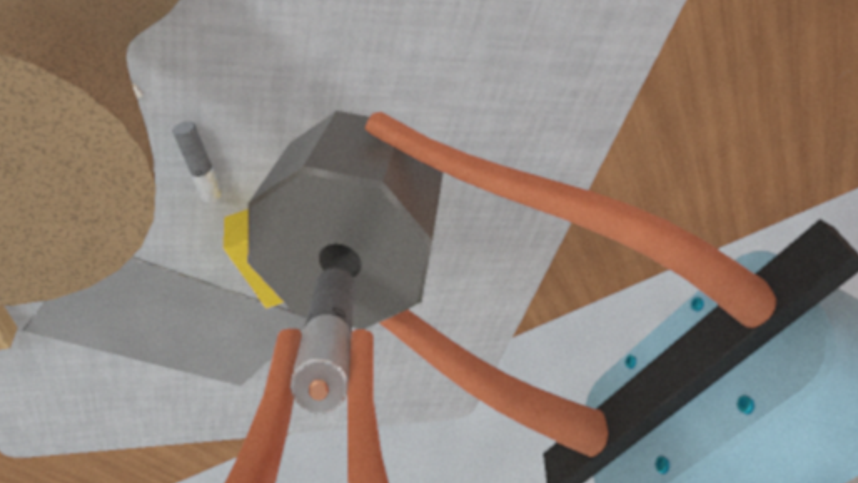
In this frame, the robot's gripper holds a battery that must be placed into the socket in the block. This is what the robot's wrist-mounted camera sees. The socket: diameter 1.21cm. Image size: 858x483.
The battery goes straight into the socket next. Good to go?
Not yet. Swing the battery's back end 4° to the left and 21° away from the viewer, pivoting on its tip. Move the battery 1.2 mm to the left. Then slide it straight in.

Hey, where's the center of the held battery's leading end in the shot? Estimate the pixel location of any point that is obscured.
(335, 286)

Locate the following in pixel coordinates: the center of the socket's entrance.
(339, 261)

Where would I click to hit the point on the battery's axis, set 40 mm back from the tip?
(321, 375)

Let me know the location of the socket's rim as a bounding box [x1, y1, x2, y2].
[318, 243, 361, 279]

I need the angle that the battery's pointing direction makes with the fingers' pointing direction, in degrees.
11°

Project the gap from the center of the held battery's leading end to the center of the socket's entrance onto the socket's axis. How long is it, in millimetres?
8.7 mm

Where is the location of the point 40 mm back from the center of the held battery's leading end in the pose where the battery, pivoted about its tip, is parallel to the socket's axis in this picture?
(284, 427)

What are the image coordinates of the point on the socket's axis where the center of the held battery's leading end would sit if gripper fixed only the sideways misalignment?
(331, 283)

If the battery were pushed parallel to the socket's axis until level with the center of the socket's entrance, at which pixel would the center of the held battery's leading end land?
(343, 264)
